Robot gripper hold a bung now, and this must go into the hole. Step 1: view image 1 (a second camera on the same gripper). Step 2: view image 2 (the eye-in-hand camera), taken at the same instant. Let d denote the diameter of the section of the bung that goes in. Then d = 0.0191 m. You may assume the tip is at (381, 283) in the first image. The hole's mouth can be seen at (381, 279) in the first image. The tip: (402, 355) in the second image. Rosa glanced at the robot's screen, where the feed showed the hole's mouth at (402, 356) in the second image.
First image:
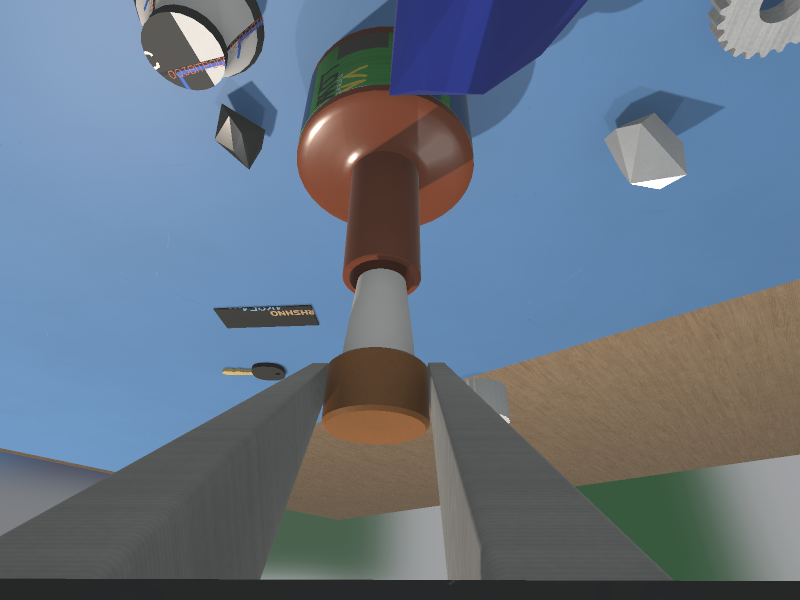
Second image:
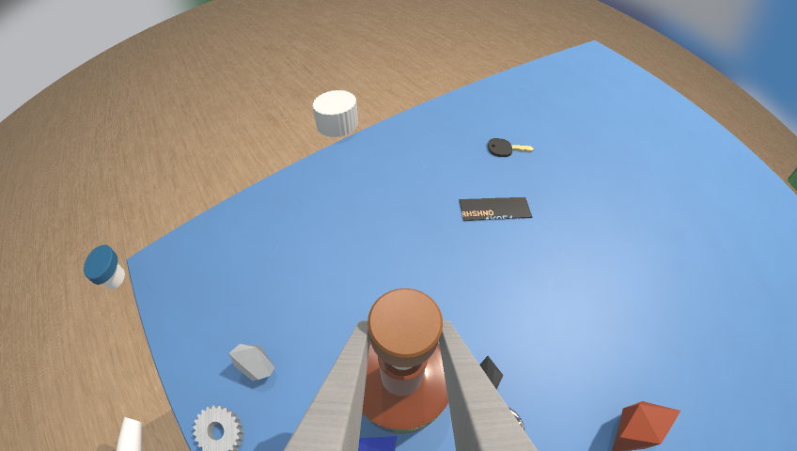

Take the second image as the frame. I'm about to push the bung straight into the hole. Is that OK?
Yes. It's lined up and straight, so slide it straight in.
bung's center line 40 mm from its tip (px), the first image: (376, 412)
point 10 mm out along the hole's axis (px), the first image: (380, 307)
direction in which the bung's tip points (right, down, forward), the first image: [0.01, -0.83, 0.56]
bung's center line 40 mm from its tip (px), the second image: (405, 324)
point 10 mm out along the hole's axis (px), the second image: (403, 349)
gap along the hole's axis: 1 mm
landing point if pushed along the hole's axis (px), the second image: (402, 355)
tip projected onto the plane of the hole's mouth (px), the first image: (381, 280)
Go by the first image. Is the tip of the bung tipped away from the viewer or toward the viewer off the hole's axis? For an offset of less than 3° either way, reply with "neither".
neither
